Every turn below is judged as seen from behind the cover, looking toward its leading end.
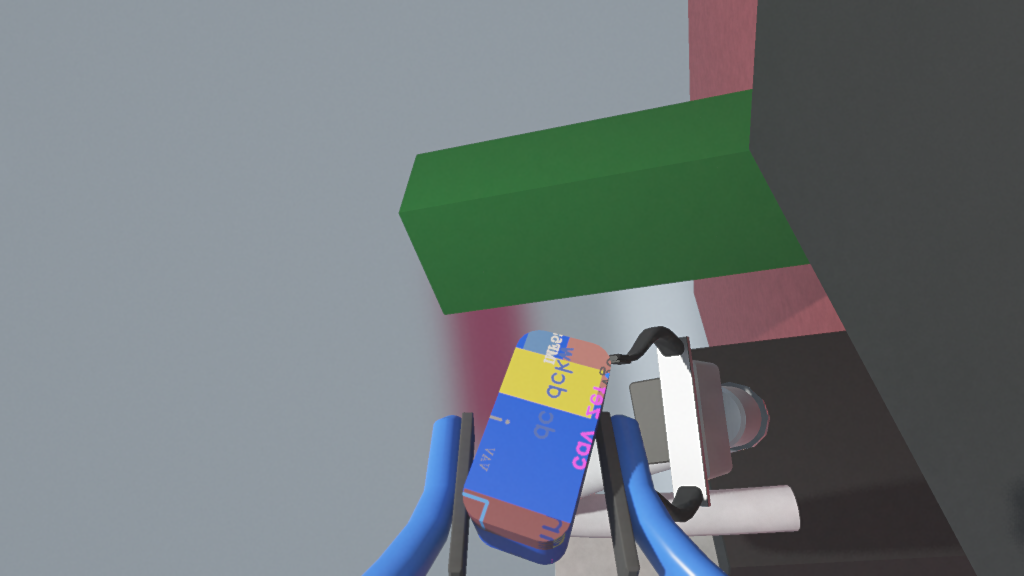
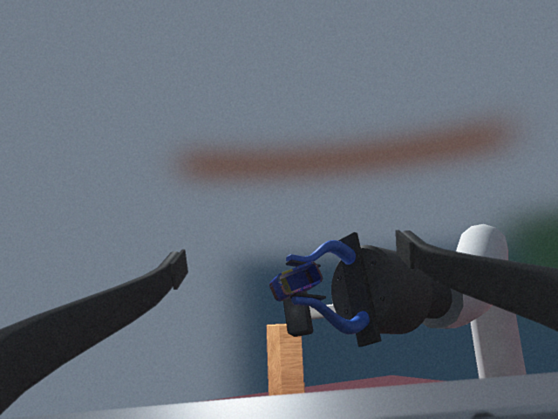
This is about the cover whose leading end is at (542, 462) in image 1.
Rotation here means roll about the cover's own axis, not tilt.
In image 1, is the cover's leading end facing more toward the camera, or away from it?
Away
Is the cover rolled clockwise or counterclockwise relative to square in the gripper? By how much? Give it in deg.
19 degrees clockwise
